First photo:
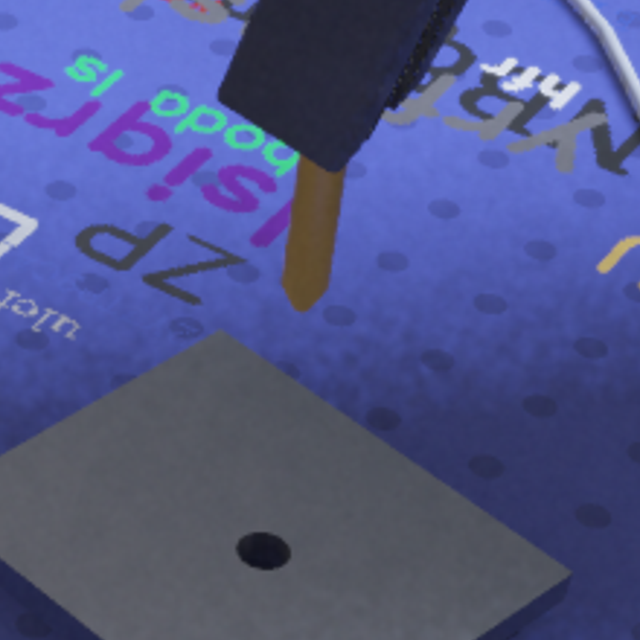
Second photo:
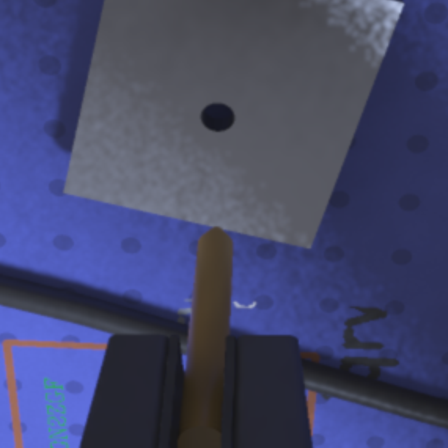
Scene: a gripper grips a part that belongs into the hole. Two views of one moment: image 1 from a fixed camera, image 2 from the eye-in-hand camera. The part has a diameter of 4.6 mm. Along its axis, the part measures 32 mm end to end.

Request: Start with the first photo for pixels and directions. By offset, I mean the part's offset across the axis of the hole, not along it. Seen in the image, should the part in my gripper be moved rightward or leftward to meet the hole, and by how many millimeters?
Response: Rightward, 1.2 mm
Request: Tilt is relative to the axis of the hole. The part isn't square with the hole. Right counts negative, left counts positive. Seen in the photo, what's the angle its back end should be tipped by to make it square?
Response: -3°
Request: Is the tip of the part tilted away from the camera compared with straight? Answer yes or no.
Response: no
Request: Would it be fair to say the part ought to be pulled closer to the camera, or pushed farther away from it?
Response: pulled
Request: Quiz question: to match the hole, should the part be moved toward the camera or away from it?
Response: Toward it
